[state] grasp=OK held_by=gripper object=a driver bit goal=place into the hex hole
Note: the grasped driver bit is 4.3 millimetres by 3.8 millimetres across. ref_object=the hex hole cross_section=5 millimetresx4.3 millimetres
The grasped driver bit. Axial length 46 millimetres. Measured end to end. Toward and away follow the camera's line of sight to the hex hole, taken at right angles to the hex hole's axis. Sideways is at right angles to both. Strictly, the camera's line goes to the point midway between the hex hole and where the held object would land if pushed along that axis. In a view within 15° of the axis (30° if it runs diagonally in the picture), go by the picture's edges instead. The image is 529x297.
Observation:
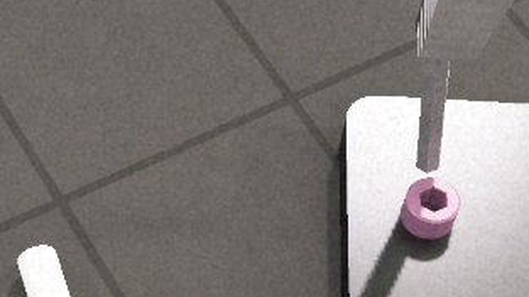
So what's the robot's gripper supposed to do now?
Tilt the driver bit's top 9 degrees to the right, pivoting on its bottom. Roll it 10 degrees anticlockwise, as seen from its top. Move the driver bit 3 mm to the right and 5 mm toward the viewer. Then push it straight in.
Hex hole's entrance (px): (433, 199)
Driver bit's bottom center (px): (427, 164)
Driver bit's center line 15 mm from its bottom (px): (432, 105)
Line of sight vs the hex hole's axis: 35 degrees
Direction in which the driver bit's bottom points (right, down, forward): [0.12, 0.49, 0.86]
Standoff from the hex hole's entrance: 2 mm
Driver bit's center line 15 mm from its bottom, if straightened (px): (447, 109)
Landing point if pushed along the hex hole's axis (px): (425, 170)
